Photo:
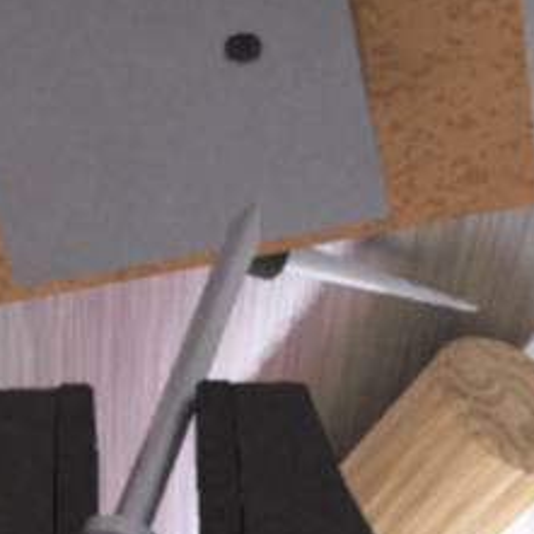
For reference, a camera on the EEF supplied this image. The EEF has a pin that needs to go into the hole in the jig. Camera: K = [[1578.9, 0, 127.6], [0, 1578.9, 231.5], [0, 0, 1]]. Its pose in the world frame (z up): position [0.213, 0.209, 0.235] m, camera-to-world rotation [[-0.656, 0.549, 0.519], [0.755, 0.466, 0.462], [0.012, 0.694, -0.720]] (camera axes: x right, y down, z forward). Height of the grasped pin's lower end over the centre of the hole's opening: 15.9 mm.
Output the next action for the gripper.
Tilt the pin's tail end 19 degrees right, pivoting on its tip. Then guide it straight in.
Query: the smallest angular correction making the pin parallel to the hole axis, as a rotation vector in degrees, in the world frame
[-13, -13, 0]
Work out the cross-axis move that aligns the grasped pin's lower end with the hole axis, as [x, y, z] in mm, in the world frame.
[-0.1, 0.2, 0.0]
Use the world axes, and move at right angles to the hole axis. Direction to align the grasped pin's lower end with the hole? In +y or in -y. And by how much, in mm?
0 mm
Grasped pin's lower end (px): [255, 201]
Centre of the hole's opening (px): [243, 49]
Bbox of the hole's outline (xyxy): [224, 34, 261, 63]
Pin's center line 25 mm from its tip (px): [135, 513]
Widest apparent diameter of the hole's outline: 38 px
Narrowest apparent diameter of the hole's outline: 30 px
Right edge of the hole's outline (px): [261, 46]
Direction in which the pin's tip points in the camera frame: [0.31, -0.67, 0.67]
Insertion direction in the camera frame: [-0.01, -0.69, 0.72]
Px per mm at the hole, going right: 14.2
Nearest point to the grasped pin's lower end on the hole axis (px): [259, 201]
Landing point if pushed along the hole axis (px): [240, 48]
